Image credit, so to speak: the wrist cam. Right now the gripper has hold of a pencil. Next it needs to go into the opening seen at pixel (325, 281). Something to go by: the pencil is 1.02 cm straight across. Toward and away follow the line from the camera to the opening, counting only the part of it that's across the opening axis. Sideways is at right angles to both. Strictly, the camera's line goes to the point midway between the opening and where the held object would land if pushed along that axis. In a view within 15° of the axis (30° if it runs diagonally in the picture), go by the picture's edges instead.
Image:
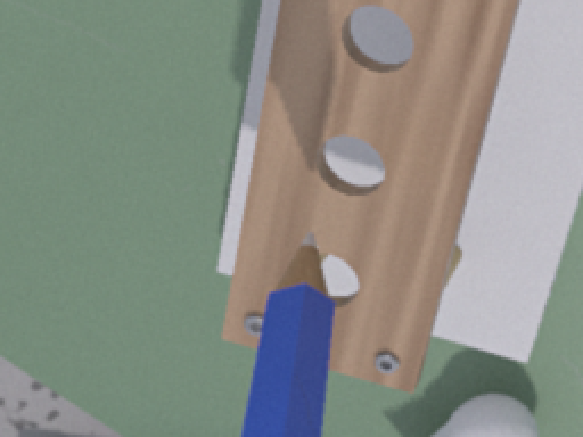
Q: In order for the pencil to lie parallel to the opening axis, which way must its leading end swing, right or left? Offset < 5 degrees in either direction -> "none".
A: Right
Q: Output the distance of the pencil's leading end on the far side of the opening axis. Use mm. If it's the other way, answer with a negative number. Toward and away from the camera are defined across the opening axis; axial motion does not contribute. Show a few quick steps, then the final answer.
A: Leading end at (310, 235), opening at (325, 281)
Gap along the axis ≈ 10.0 mm
Pushed straight in, it lands at (333, 206)
Its miss has a component of 67.6 px towards the camera
Scale that way ≈ 4.95 px/mm
Offset = 67.6 / 4.95 = 13.7 mm
=> -13.7
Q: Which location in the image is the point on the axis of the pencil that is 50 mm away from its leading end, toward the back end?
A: (281, 429)
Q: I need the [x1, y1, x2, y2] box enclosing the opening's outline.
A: [292, 253, 358, 308]
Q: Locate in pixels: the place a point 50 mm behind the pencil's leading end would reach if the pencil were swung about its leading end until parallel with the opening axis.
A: (156, 428)
